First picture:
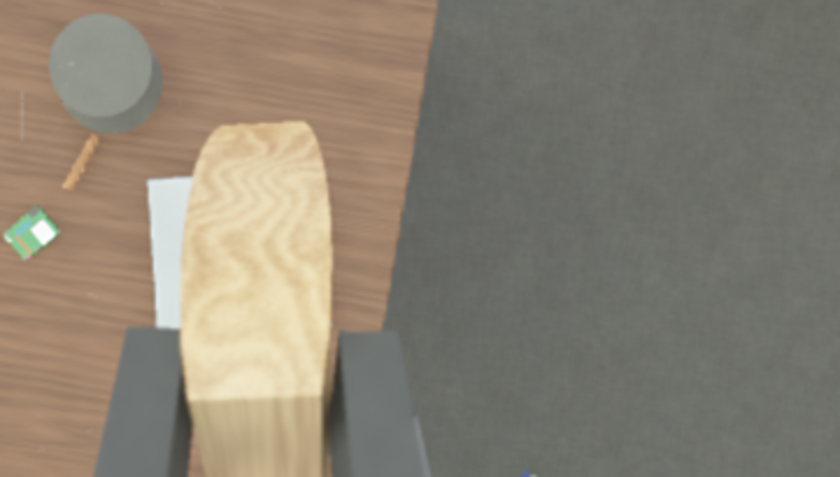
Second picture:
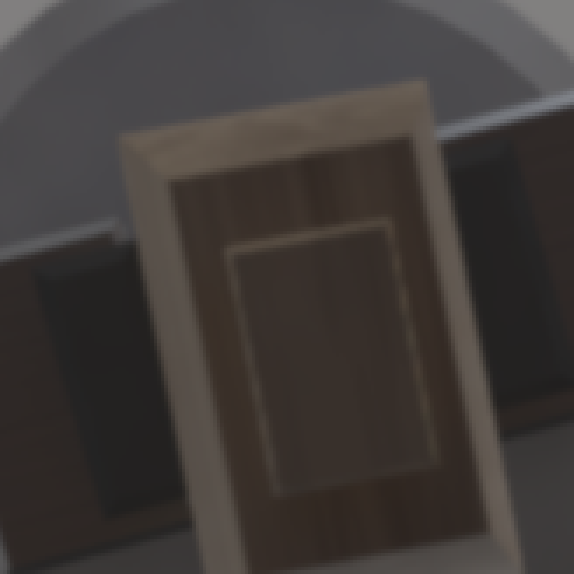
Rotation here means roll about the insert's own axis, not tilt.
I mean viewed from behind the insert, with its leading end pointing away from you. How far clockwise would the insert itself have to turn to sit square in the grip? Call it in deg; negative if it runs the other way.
5

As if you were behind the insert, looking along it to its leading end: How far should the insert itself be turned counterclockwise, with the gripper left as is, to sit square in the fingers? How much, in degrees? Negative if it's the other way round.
-5
